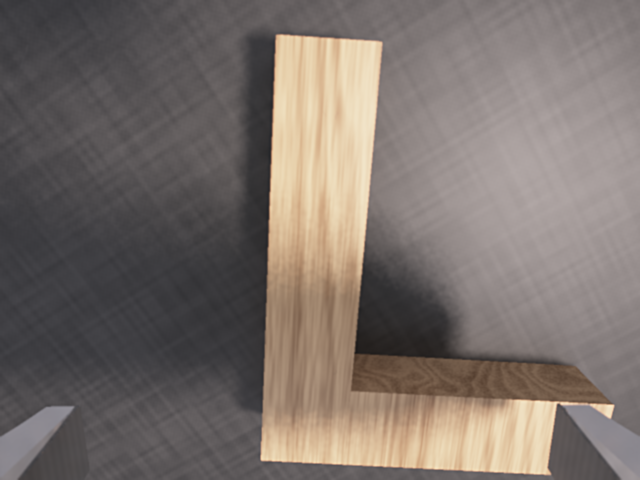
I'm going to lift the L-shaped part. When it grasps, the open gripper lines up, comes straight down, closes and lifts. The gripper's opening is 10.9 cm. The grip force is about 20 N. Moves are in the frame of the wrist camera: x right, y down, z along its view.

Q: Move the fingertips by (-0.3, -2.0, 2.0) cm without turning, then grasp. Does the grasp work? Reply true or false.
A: true
